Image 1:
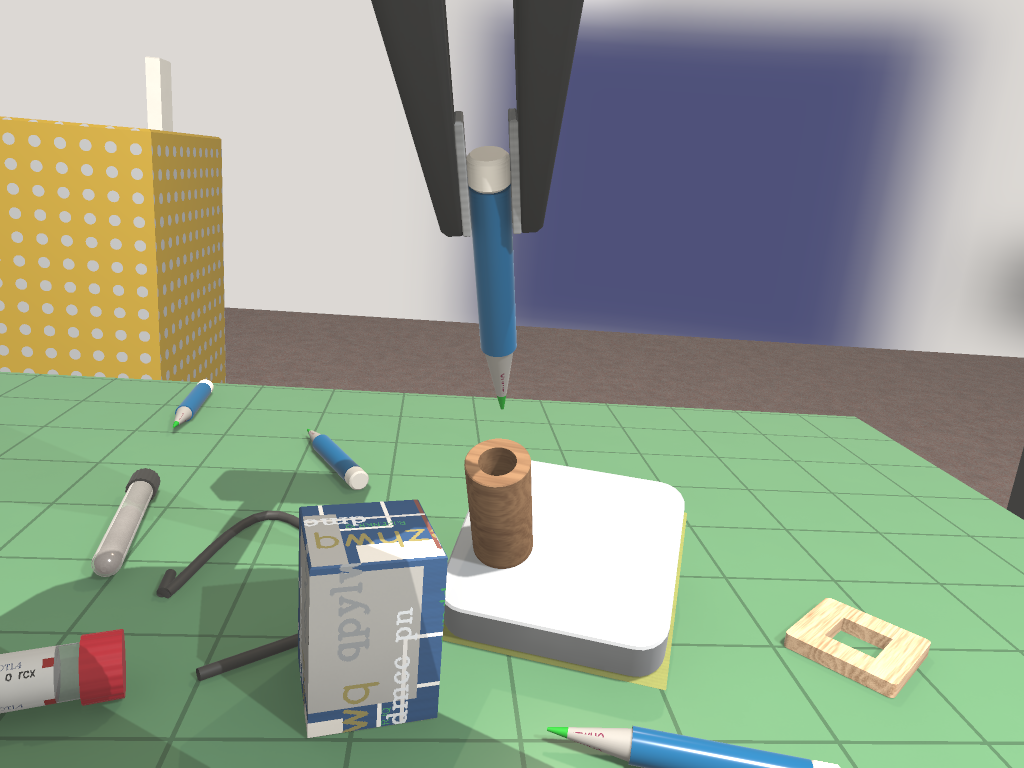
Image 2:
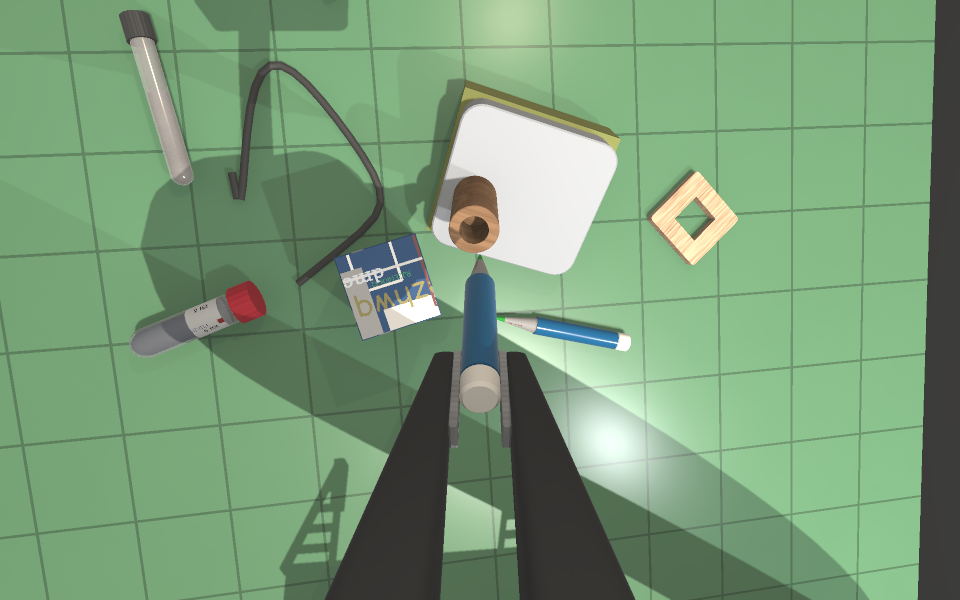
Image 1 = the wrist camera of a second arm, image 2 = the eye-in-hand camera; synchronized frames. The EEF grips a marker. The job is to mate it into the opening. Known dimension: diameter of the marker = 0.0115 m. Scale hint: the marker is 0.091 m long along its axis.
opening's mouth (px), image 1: x=497, y=461
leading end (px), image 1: x=502, y=408
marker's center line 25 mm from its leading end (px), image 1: x=499, y=350
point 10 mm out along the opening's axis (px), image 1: x=496, y=441
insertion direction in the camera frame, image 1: [0.03, 0.76, 0.65]
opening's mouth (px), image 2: x=474, y=230
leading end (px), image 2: x=479, y=255
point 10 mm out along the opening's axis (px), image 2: x=473, y=238
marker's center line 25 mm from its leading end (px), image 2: x=479, y=283
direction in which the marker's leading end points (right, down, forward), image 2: [0.00, -0.51, 0.86]
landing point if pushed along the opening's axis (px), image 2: x=479, y=231
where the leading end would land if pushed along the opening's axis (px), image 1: x=505, y=462

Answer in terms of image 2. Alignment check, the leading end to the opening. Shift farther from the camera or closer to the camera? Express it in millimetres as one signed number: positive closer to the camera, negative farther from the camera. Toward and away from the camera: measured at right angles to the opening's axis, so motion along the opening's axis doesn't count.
0.8

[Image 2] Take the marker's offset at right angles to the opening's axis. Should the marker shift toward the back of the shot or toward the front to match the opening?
Toward the front

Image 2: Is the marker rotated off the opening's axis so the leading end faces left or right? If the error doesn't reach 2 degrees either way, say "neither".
neither

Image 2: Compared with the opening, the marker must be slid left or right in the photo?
Left

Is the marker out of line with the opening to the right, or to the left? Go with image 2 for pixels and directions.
right
